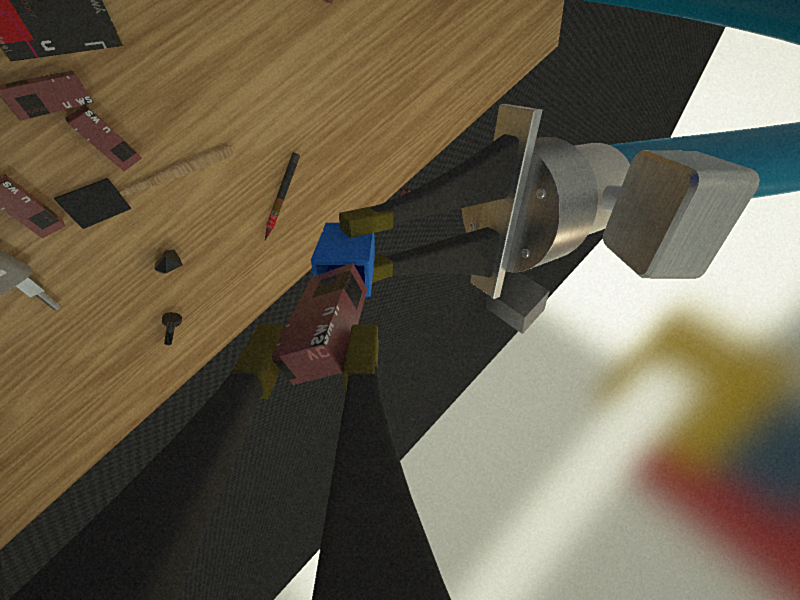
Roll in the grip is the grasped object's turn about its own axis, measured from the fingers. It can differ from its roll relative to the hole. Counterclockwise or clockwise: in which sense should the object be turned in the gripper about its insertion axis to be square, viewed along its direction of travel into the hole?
Clockwise
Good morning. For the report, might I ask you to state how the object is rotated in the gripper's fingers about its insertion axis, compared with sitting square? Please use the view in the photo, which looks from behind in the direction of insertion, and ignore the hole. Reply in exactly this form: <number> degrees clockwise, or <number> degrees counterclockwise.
23 degrees counterclockwise
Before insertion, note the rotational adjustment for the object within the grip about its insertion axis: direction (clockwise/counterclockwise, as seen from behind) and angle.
Clockwise, 23°
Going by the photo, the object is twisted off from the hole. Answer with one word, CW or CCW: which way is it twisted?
CCW
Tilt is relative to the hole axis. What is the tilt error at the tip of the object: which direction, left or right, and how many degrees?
Right, 5°
